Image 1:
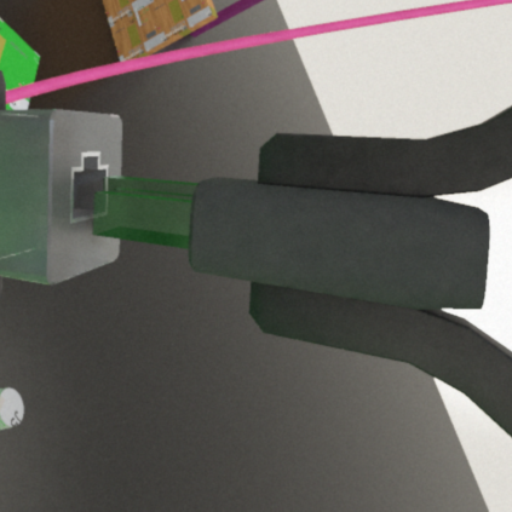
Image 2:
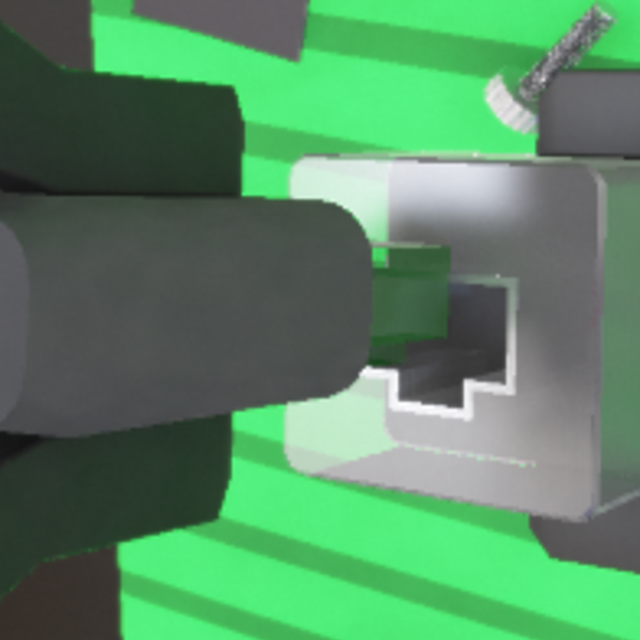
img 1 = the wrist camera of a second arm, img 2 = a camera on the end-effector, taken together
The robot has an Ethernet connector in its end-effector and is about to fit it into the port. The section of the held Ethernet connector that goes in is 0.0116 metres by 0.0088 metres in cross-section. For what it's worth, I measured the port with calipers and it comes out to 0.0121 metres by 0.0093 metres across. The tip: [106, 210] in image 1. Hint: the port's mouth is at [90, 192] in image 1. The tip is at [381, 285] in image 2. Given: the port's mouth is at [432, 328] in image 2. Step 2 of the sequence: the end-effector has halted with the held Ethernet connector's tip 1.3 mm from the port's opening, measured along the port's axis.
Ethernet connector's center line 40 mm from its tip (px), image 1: [412, 247]
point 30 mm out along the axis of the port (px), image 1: [305, 208]
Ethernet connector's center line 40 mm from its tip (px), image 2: [10, 308]
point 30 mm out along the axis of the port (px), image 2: [198, 373]
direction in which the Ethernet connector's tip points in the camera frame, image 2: [0.64, 0.04, 0.77]
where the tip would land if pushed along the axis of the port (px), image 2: [390, 284]
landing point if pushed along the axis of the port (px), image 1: [99, 209]

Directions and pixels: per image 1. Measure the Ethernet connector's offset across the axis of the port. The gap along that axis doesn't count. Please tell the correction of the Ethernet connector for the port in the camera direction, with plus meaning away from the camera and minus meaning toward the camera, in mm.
-4 mm

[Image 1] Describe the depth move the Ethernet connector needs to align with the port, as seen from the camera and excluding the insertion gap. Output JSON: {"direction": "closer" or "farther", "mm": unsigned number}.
{"direction": "closer", "mm": 4}

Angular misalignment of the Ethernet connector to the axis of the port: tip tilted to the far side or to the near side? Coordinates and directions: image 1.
near side

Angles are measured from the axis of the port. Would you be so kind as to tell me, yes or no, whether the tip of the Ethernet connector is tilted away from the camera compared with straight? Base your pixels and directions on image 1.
No

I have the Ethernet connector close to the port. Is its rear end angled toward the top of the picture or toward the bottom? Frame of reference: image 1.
Bottom

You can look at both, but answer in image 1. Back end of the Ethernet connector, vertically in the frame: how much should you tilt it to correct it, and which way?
1.7°, up
